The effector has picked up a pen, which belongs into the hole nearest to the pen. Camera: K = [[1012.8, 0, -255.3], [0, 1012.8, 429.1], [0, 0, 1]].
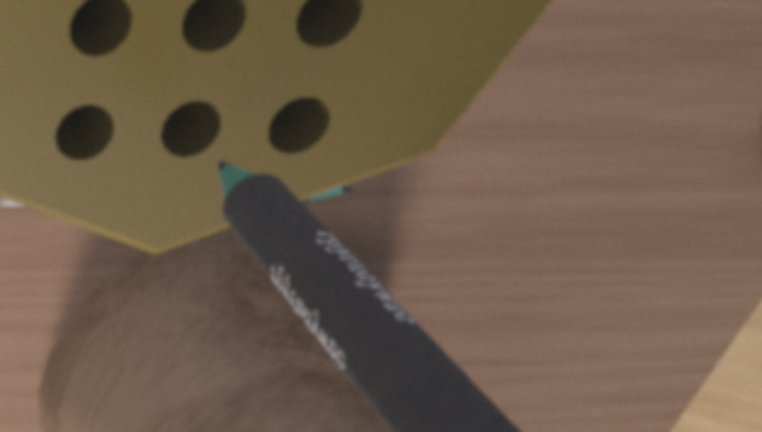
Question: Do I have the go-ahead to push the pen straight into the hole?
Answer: Yes. It's lined up and straight, so slide it straight in.
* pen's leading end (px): (220, 163)
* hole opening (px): (190, 129)
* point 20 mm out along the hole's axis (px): (240, 187)
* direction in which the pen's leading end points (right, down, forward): [0.05, -0.59, 0.80]
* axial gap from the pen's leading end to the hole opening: 12.3 mm
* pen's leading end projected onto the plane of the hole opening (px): (191, 129)
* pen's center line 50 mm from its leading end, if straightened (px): (406, 377)
